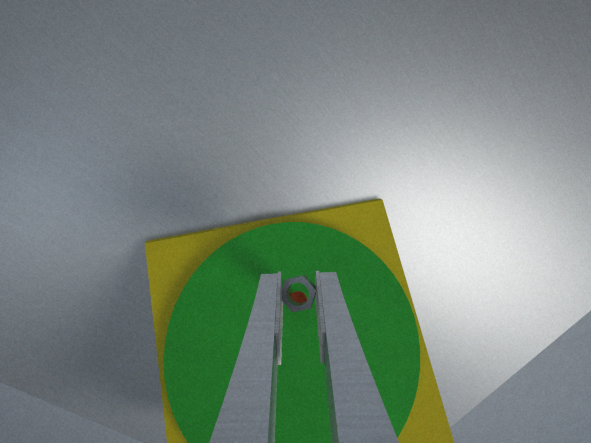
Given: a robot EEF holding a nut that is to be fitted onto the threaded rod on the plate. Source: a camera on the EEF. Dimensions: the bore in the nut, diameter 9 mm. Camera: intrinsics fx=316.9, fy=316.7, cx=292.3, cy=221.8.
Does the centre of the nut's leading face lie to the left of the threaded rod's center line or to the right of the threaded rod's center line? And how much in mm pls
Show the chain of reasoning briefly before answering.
Leading end at (300, 291), threaded rod at (298, 300)
Gap along the axis ≈ 8.2 mm
Pushed straight on, it lands at (297, 292)
Its miss has a component of 0.7 px to the left
Scale that way ≈ 2.28 px/mm
Offset = 0.7 / 2.28 = 0.3 mm
Answer: Left, 0.3 mm

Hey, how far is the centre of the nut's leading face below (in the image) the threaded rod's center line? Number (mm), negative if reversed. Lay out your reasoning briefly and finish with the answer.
Leading end at (300, 291), threaded rod at (298, 300)
Gap along the axis ≈ 8.2 mm
Pushed straight on, it lands at (297, 292)
Its miss has a component of 7.9 px toward the top of the picture
Scale that way ≈ 2.35 px/mm
Offset = 7.9 / 2.35 = 3.4 mm
Answer: -3.4

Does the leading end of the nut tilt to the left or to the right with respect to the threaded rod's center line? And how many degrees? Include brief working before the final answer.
Leading end at (300, 291)
10 mm back along its center line: (296, 295)
If it were straight, that would be at (303, 290)
The difference has a component of 6.8 px to the left
At about 2.6 px/mm, that's 6.8 / 2.6 = 2.6 mm
Its rear end leans asin(2.6 / 10) = 15° that way, so its leading end points to the right
Answer: Right, 15°

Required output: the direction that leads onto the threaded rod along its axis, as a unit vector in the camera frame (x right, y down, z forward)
[-0.11, 0.25, 0.96]

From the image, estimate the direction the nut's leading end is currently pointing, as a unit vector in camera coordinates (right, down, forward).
[0.16, 0.08, 0.98]

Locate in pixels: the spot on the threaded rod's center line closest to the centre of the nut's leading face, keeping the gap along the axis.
(300, 300)

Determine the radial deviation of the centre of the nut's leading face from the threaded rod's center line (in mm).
3.4 mm
